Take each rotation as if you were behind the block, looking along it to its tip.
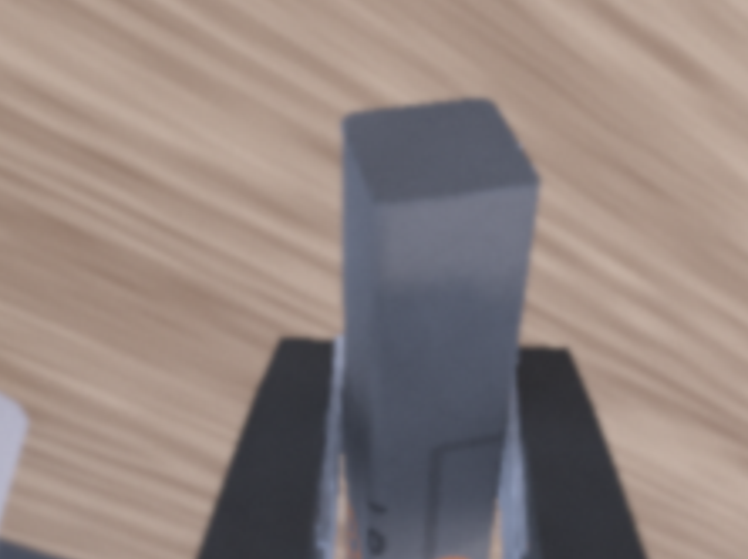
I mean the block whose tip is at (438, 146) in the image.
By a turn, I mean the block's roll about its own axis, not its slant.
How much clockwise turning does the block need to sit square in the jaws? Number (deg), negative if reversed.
-16
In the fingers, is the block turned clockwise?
Yes
